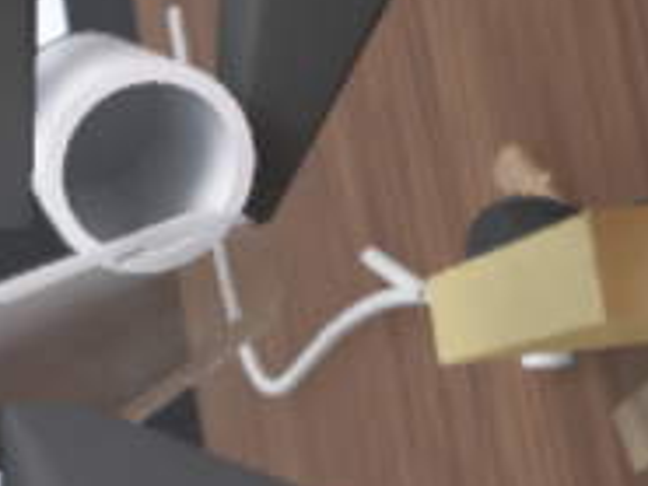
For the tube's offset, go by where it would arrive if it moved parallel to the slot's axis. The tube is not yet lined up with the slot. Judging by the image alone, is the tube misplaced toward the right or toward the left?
Toward the right
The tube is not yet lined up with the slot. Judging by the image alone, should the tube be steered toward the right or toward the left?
Toward the left
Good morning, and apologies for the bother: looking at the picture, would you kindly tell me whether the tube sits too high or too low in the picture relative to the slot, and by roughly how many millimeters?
Too low, by 11 mm
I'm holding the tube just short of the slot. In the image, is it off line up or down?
down
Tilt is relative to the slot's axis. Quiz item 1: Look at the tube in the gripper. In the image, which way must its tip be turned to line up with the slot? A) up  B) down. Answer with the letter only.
A
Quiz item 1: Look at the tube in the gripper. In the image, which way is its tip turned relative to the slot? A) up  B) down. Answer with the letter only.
B
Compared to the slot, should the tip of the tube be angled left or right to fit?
Left.
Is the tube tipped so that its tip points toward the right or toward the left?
Its tip points toward the right.
